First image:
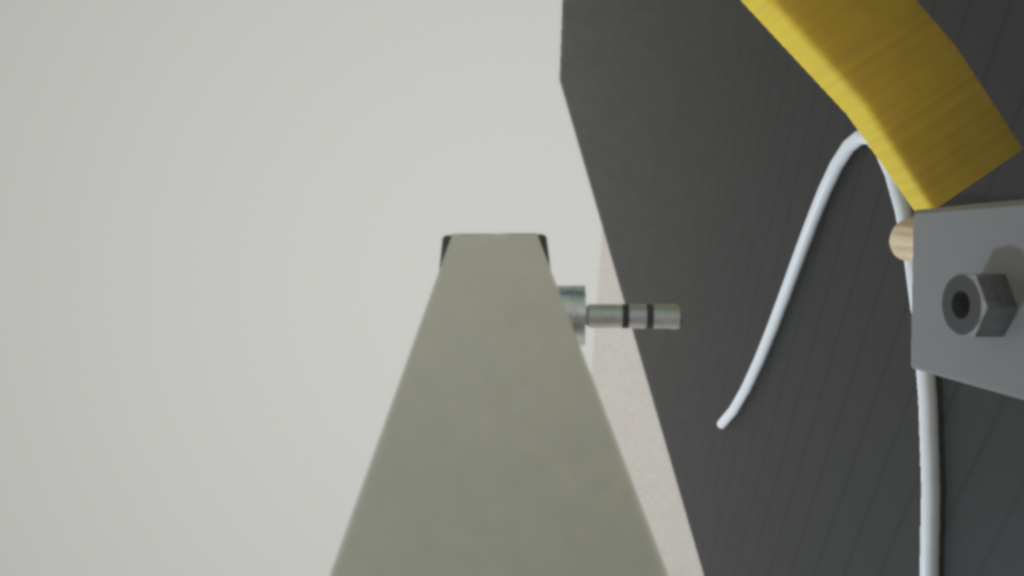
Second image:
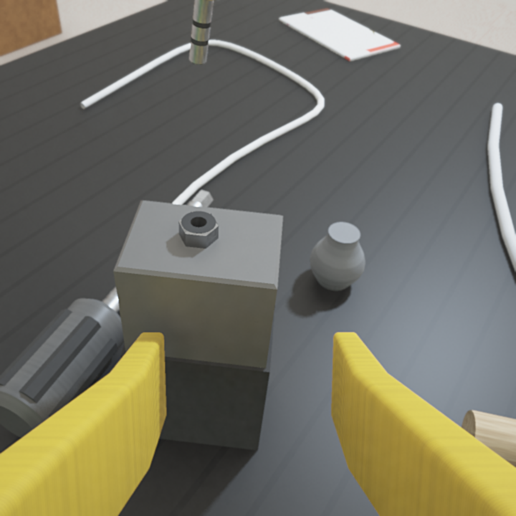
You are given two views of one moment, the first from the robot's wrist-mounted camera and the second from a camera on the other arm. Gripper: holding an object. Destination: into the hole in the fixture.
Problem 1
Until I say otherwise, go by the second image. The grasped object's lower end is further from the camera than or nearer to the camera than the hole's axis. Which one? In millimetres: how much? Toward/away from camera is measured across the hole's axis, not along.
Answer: further, 1.3 mm
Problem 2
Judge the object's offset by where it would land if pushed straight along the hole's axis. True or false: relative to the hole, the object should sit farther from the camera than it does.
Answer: False
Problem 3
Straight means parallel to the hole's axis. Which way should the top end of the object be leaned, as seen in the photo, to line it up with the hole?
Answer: Left
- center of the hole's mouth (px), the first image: [960, 304]
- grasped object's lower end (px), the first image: [682, 316]
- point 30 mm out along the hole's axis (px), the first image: [758, 307]
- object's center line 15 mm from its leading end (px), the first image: [578, 315]
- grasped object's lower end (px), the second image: [197, 62]
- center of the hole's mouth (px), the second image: [198, 222]
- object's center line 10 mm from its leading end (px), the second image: [202, 12]
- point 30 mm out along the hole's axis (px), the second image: [198, 115]
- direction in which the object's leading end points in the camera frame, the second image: [-0.17, 0.70, 0.70]
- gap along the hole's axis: 41.3 mm
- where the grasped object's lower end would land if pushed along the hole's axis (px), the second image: [197, 218]
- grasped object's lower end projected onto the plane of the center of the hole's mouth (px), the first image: [962, 313]
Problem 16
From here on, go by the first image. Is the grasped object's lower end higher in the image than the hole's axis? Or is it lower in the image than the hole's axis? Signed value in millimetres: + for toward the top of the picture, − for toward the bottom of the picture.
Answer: -1.2
